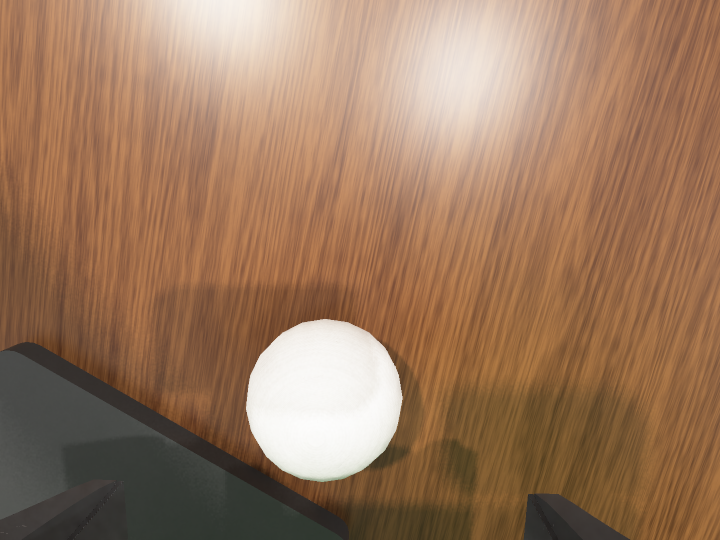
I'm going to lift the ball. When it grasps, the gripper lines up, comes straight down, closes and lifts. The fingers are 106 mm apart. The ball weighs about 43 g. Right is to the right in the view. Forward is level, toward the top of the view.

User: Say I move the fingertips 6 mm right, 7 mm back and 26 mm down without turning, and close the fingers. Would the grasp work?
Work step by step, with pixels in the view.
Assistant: Open fingertips: (189, 472) and (511, 482)
Their height above the table: 34 mm
Way in: clear.
The fingers overlap it by 12 mm from their tips.
They only catch its edge, so the first finger pushes it aside.
Answer: No.
